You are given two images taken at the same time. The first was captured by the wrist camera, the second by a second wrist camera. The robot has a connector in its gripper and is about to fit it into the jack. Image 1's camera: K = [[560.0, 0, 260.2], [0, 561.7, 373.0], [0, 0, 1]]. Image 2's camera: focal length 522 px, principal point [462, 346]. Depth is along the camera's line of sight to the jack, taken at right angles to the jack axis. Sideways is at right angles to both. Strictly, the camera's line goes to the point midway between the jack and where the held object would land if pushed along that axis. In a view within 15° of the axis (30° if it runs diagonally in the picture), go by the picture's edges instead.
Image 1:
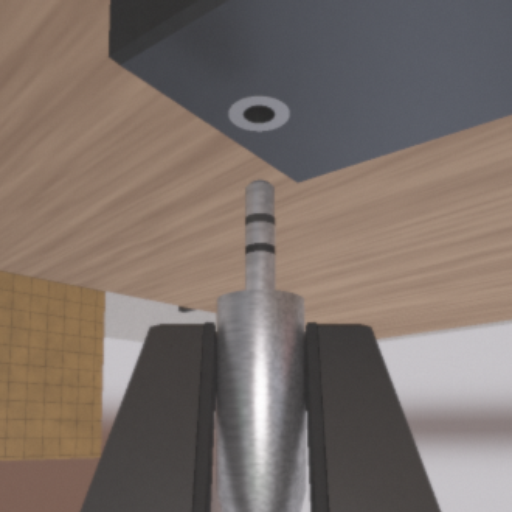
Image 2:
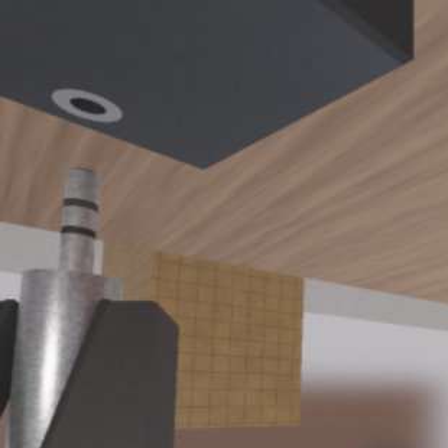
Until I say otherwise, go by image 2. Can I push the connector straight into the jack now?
Yes. It's lined up and straight, so slide it straight in.
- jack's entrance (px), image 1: [259, 114]
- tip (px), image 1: [260, 184]
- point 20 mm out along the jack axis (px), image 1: [259, 277]
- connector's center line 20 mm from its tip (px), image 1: [260, 352]
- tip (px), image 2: [83, 171]
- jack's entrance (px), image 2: [88, 106]
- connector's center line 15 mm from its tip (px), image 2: [74, 287]
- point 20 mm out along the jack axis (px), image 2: [75, 257]
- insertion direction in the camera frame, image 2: [0.00, -0.99, 0.11]
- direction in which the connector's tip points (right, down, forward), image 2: [0.00, -0.99, 0.11]
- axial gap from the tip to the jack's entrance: 8.8 mm
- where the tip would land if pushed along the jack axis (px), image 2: [89, 106]
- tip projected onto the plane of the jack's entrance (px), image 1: [259, 114]

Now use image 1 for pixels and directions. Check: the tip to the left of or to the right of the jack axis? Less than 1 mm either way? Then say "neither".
neither
